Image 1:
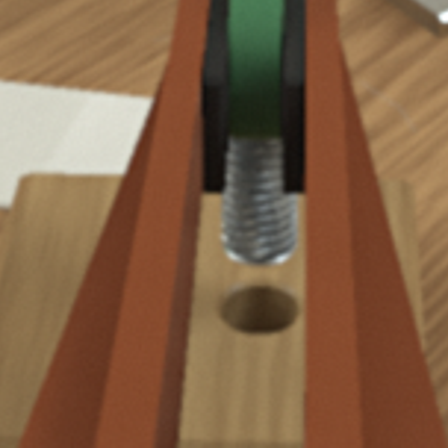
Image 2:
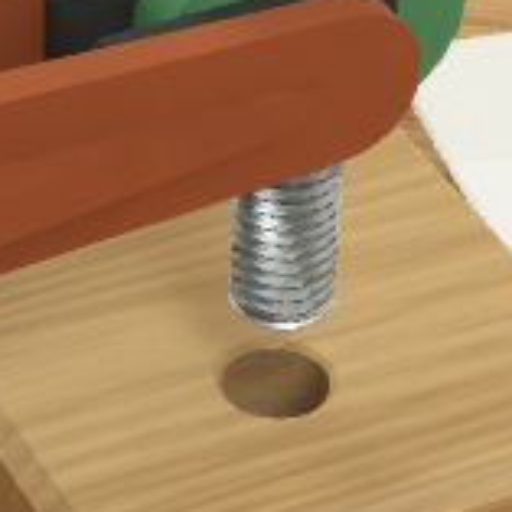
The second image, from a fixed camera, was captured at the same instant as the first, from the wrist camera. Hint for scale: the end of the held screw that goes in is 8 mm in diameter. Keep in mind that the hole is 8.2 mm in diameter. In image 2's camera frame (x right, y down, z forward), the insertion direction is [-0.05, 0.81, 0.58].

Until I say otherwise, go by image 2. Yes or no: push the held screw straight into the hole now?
Yes. It's lined up and straight, so guide it straight in.
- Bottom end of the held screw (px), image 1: (259, 245)
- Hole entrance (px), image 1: (259, 306)
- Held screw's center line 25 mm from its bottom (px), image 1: (259, 30)
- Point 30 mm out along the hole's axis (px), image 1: (259, 52)
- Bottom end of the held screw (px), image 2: (280, 299)
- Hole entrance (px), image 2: (275, 378)
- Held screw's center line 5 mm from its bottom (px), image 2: (284, 245)
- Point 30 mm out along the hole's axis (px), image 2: (296, 46)
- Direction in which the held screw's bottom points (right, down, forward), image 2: [-0.05, 0.81, 0.58]
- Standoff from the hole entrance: 7.5 mm
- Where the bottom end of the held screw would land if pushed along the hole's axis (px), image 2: (275, 378)
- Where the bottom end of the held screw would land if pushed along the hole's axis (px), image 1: (259, 306)
